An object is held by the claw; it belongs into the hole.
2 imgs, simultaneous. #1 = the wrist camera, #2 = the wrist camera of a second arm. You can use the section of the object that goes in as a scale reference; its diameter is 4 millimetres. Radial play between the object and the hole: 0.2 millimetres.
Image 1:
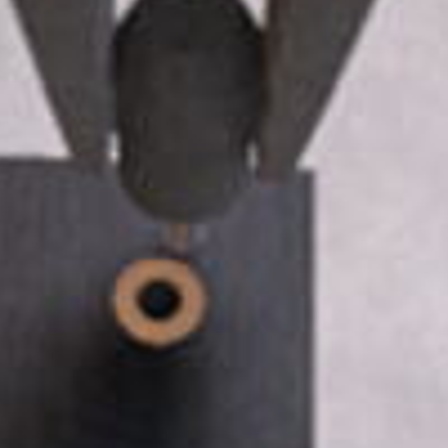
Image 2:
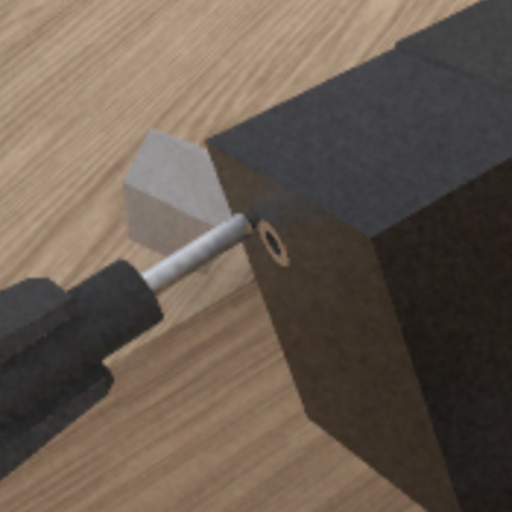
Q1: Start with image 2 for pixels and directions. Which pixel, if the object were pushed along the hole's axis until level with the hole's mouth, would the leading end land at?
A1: (250, 221)
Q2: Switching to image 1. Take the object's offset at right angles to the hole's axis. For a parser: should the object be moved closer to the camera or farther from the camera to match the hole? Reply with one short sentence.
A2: It should be moved closer to the camera.
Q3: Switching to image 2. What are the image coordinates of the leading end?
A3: (248, 221)
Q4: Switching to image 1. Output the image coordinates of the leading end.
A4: (181, 233)
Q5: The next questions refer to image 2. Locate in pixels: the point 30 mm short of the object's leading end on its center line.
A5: (61, 340)
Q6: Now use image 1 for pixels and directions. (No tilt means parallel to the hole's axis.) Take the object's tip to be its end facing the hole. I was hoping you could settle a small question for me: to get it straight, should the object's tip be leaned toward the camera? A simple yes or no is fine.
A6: Yes
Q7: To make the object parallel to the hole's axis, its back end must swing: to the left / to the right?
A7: Right
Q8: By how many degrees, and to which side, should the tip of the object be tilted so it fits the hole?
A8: 3° to the left
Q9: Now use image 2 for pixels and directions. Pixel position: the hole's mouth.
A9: (273, 243)
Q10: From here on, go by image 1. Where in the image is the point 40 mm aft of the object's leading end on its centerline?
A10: (188, 51)
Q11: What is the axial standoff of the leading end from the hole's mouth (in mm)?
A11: 0 mm
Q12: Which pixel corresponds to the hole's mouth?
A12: (158, 300)
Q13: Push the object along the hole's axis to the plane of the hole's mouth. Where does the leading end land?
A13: (181, 234)
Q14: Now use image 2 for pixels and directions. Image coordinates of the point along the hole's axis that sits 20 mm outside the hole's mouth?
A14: (145, 314)
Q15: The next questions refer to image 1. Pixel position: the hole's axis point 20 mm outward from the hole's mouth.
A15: (172, 212)
